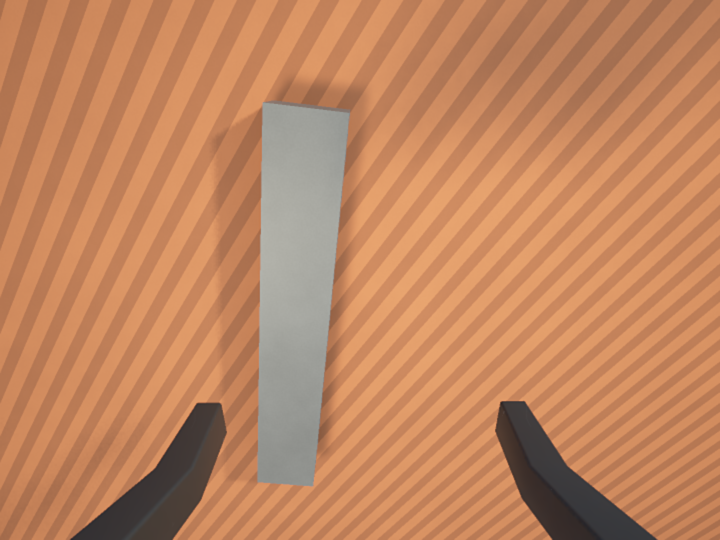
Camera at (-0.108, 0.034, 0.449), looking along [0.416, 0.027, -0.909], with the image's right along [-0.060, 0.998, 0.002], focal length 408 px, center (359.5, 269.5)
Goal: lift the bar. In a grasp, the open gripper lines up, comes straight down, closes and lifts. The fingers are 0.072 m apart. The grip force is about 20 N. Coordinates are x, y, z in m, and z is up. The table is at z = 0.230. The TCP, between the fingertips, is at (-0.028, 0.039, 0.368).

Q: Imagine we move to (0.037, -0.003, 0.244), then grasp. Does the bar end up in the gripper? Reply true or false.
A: true

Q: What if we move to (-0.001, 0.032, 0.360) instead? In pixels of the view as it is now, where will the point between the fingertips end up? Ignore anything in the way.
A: (333, 463)

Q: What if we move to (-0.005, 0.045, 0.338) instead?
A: (372, 405)
